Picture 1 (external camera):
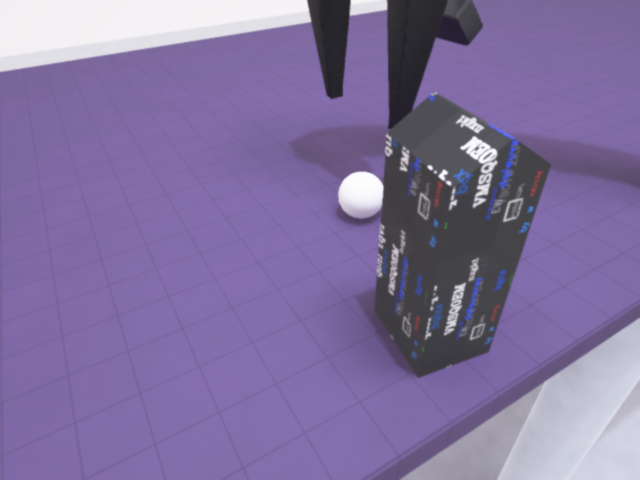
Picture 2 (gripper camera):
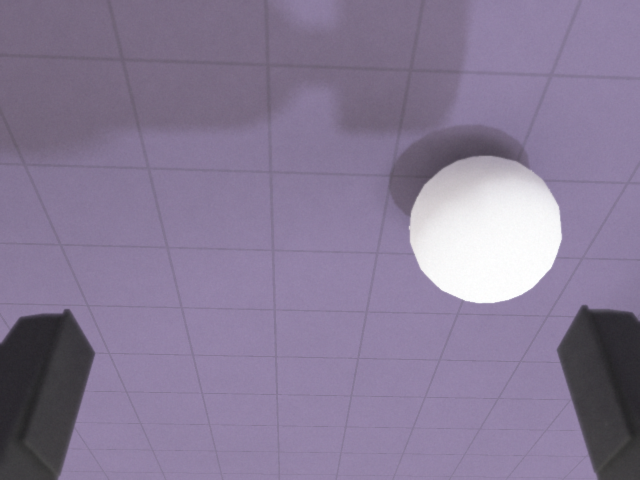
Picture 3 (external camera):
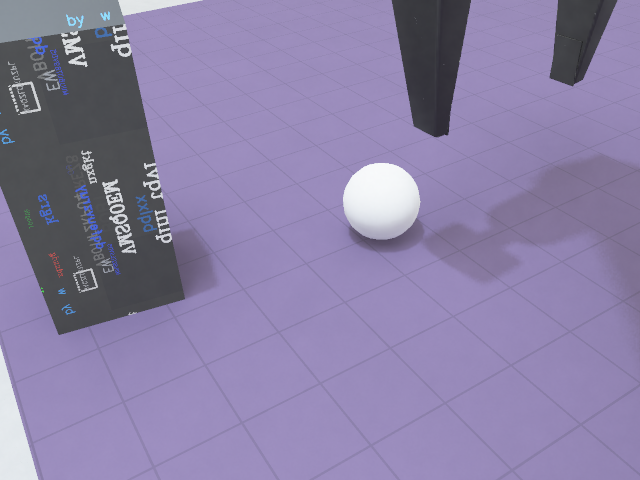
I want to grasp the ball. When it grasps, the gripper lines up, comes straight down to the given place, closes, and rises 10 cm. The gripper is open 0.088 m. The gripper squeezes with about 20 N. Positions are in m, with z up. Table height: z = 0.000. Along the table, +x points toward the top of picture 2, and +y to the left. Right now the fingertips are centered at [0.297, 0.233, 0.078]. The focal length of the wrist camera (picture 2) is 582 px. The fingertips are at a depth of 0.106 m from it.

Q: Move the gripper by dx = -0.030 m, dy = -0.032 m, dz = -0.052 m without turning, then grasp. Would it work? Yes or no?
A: Yes

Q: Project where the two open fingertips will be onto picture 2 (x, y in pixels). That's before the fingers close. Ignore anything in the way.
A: [280, 231] and [594, 228]

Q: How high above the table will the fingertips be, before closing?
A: 0.026 m

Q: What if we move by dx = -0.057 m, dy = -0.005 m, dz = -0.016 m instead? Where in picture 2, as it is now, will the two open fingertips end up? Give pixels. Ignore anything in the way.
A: [181, 394] and [504, 392]

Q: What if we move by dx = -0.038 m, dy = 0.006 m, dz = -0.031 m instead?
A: [135, 311] and [465, 308]
